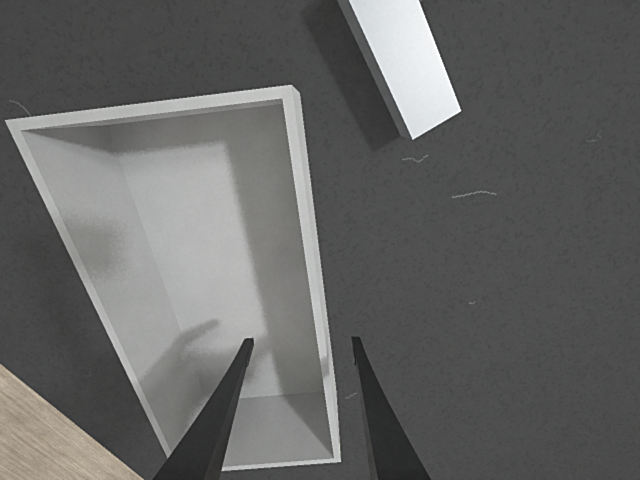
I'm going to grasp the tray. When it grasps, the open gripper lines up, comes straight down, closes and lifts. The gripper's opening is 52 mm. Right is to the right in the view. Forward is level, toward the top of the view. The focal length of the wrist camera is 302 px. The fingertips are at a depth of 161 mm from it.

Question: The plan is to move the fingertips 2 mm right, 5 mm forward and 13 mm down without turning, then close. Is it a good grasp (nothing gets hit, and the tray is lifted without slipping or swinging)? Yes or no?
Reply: Yes

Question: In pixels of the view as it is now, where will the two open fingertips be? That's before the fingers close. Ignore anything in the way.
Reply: (261, 318) and (353, 317)

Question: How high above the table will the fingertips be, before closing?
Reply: 35 mm

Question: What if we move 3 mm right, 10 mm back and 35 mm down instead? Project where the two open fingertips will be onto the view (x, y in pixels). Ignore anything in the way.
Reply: (269, 315) and (348, 314)

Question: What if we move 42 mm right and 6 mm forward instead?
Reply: (333, 331) and (431, 329)

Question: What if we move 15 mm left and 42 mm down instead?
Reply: (243, 296) and (322, 295)

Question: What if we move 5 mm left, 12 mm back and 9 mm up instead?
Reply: (242, 370) and (341, 369)

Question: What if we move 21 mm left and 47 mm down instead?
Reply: (237, 292) and (313, 291)

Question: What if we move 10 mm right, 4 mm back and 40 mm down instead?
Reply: (282, 303) and (360, 302)
